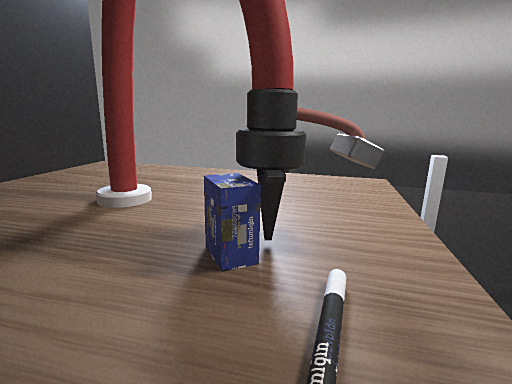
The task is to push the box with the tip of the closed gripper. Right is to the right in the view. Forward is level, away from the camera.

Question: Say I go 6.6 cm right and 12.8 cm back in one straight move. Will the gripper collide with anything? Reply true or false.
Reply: true
